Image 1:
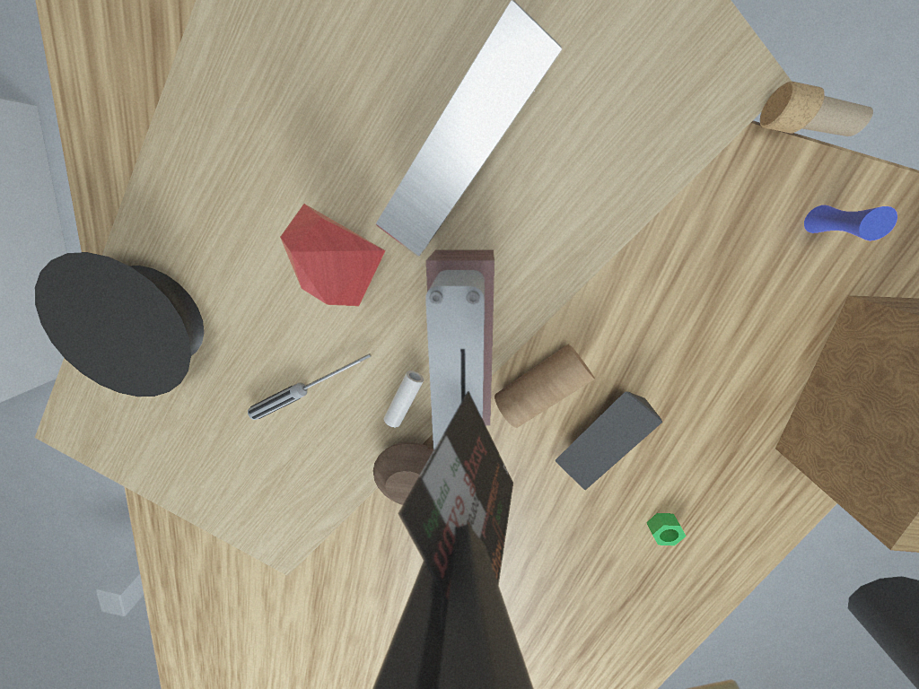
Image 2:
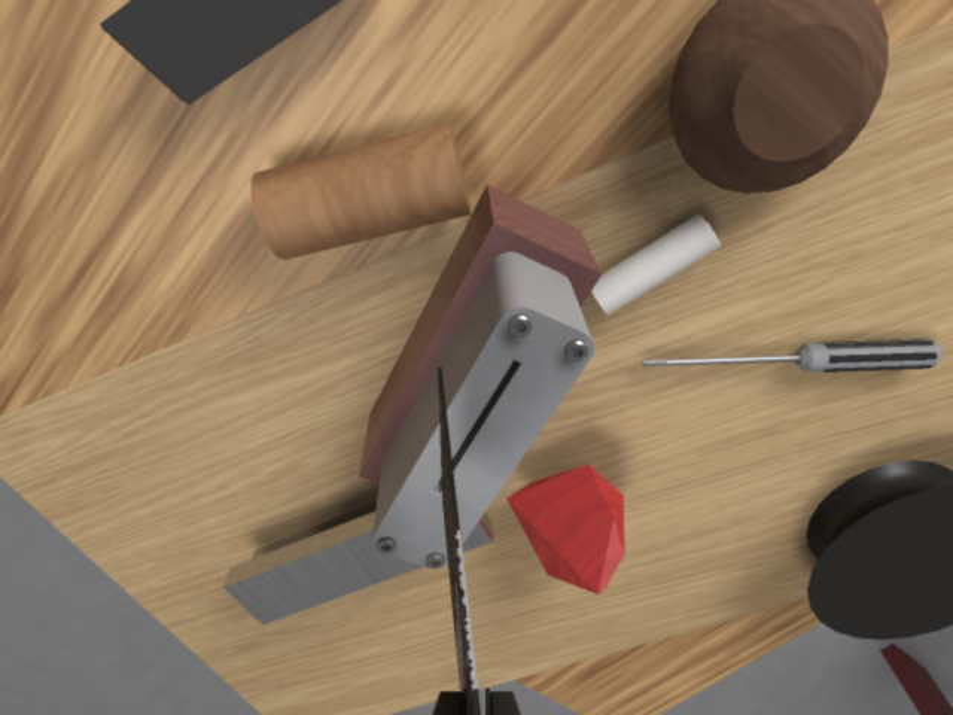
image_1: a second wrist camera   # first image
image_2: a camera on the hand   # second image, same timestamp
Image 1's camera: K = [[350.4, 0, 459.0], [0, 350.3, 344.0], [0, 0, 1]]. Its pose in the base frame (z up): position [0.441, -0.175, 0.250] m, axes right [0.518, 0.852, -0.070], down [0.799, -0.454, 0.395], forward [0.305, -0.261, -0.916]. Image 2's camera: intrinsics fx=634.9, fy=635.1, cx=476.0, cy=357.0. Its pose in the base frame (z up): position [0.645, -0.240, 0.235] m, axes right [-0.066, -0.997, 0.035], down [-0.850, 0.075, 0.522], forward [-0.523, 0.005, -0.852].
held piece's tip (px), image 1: (490, 437)
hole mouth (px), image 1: (463, 394)
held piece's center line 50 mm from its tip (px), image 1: (470, 505)
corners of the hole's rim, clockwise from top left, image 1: (460, 348), (465, 348), (465, 434), (461, 434)
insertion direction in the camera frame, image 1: [0.07, -0.39, 0.92]
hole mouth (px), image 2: (474, 432)
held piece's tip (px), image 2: (441, 441)
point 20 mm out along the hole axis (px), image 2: (476, 476)
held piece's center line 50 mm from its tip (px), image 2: (461, 634)
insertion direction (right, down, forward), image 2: [-0.04, -0.52, 0.85]
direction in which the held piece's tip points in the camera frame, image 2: [-0.12, -0.68, 0.72]
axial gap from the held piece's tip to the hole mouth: 24 mm
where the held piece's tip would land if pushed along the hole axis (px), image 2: (442, 388)
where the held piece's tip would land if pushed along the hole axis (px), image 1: (490, 410)

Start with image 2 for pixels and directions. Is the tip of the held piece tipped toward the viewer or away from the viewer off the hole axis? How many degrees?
toward, 12°

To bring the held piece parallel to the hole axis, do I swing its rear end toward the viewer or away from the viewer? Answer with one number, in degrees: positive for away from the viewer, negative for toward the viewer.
-12

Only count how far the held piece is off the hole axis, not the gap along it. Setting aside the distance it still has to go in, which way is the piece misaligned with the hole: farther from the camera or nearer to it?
Nearer

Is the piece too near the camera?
Yes

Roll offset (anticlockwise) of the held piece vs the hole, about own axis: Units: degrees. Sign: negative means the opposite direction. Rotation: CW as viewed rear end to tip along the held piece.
+27

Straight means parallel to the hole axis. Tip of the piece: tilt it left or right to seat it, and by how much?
Right by 5°

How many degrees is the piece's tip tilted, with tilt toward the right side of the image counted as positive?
-5°

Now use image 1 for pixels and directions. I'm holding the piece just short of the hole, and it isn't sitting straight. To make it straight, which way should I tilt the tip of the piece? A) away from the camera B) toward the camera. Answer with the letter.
B

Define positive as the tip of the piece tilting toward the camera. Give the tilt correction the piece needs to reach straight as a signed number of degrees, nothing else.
8
